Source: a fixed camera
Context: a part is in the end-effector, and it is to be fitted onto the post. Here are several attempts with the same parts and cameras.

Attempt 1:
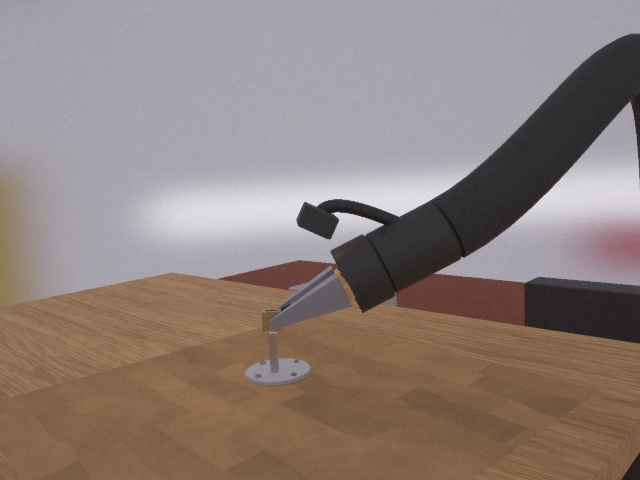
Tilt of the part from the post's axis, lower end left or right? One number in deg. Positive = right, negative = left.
-1
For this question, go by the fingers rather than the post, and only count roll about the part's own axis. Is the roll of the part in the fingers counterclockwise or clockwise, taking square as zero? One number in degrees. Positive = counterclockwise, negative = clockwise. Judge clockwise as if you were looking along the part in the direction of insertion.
0
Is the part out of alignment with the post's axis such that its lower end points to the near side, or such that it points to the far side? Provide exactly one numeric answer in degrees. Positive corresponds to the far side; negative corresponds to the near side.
-6
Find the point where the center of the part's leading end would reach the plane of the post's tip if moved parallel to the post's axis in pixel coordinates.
(272, 336)
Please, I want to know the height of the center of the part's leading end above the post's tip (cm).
0.78 cm

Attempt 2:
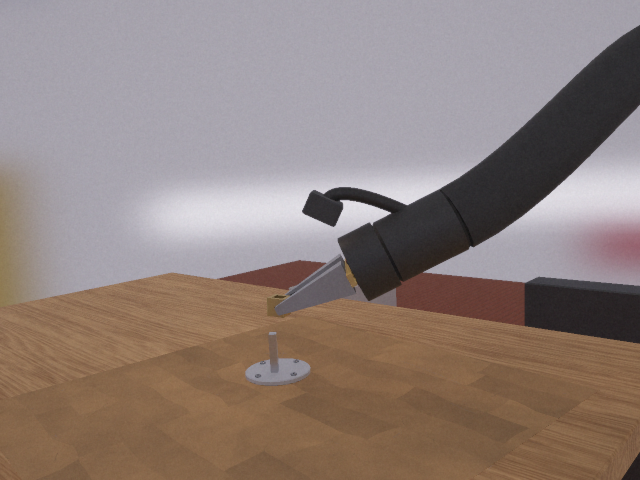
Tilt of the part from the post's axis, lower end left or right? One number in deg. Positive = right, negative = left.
-5
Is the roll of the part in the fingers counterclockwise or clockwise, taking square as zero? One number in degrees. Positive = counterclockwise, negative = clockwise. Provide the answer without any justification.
-21
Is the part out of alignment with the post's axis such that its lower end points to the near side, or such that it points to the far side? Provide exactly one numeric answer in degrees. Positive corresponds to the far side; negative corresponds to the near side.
1
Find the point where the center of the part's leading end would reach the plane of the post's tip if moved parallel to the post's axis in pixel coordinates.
(280, 332)
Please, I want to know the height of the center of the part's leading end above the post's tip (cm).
1.95 cm

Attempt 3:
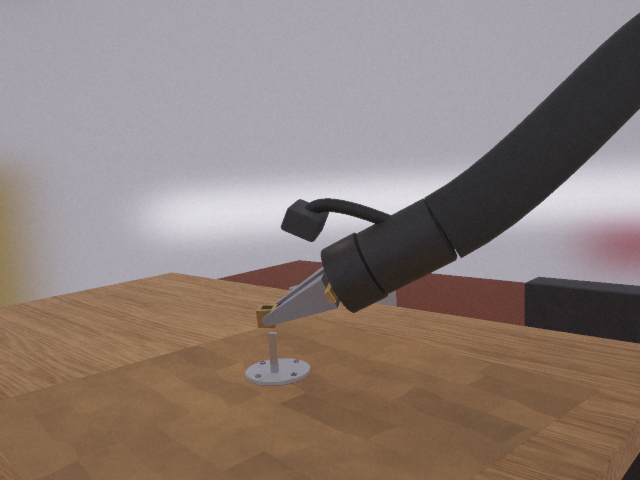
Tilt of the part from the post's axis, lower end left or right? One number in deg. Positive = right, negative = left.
2
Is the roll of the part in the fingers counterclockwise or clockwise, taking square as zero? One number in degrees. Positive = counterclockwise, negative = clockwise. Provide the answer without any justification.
0
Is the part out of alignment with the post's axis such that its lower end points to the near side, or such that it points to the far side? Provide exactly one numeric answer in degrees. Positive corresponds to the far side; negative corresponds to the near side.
6
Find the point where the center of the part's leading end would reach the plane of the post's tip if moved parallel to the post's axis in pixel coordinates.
(269, 331)
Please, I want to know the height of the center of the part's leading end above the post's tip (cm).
0.80 cm

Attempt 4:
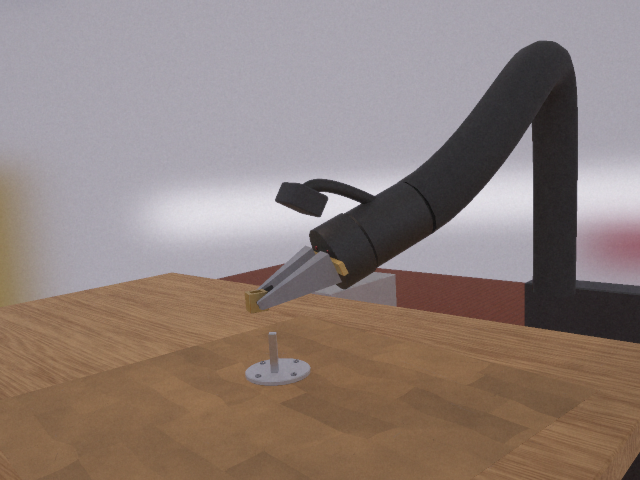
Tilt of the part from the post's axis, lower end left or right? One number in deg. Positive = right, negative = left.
2
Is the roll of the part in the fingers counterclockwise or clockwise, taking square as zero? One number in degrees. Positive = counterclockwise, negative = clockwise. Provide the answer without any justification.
0
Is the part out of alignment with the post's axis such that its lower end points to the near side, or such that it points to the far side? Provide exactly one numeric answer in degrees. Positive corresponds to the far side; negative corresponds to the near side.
-1
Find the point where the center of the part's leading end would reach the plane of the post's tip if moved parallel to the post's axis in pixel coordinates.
(259, 338)
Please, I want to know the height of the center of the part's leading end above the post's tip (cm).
3.01 cm

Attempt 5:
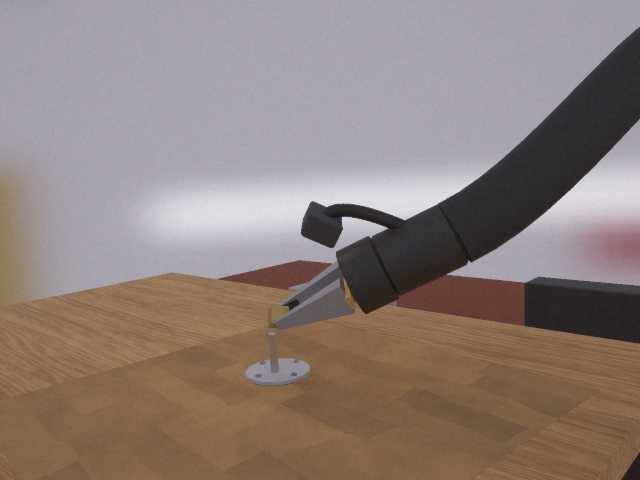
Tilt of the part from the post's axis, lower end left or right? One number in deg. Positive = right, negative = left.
-3
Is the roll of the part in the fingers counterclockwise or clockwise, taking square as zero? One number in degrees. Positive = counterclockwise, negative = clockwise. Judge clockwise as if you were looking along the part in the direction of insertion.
18
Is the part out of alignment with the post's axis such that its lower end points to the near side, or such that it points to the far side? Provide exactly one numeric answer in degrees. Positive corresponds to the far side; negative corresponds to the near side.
-31
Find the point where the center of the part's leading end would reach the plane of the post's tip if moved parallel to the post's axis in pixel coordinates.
(279, 331)
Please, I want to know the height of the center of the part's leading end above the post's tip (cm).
0.63 cm

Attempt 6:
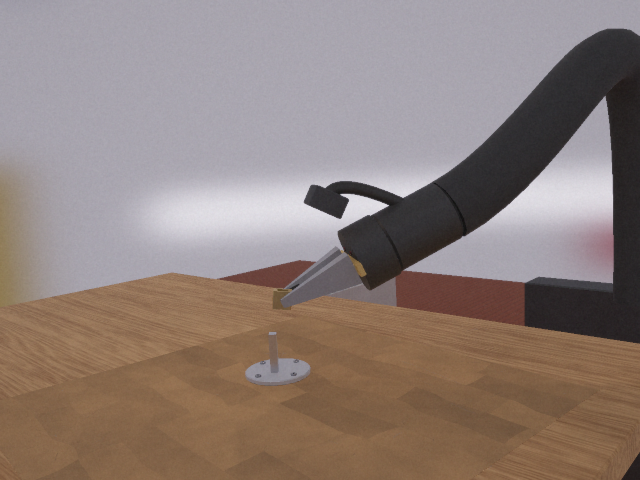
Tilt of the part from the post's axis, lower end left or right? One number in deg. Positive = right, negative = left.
-6
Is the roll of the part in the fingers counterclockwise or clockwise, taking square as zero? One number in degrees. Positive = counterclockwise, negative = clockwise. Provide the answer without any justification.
-8
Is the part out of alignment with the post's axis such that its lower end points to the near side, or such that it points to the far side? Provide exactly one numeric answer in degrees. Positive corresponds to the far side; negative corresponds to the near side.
-4
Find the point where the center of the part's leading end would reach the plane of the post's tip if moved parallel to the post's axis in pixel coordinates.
(283, 330)
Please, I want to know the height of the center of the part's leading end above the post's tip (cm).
2.49 cm

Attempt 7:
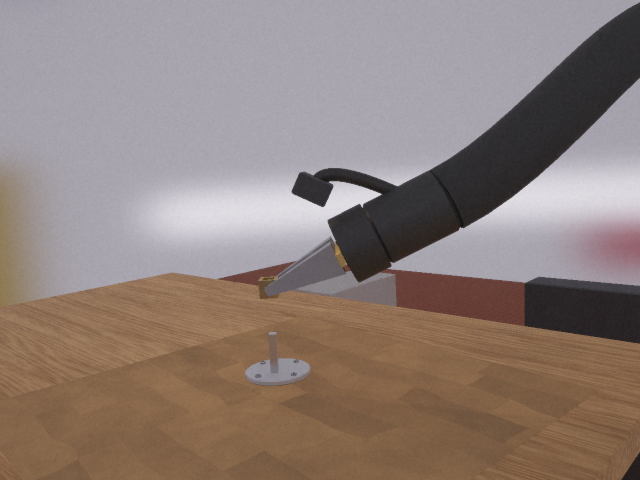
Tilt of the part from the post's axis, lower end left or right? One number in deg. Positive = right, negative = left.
0
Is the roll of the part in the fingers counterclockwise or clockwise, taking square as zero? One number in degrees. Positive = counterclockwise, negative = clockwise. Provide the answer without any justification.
0
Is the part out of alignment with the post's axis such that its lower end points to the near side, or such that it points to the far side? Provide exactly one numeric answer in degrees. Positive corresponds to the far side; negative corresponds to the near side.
0
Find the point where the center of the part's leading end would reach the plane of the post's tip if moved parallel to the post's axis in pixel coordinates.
(272, 332)
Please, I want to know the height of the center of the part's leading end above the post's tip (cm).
3.96 cm

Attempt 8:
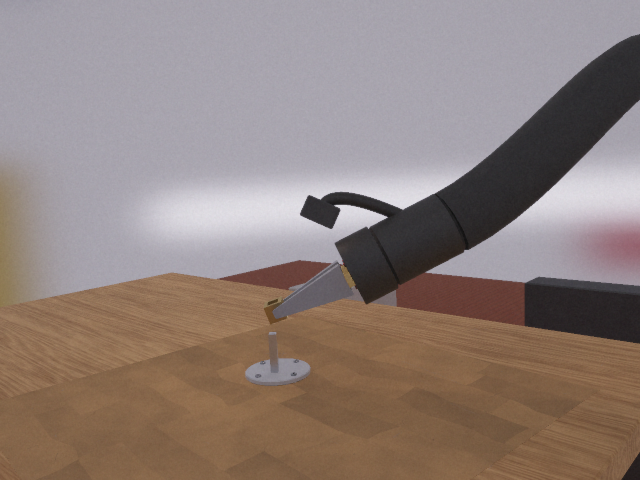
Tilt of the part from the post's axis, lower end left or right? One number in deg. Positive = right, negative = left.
17
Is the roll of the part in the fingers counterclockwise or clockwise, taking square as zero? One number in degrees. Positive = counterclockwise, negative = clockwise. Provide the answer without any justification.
-2
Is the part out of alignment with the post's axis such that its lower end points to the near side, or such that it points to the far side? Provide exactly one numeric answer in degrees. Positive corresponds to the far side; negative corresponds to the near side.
3
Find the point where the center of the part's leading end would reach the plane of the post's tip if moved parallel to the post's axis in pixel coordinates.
(280, 332)
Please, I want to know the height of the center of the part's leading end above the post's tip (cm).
1.54 cm
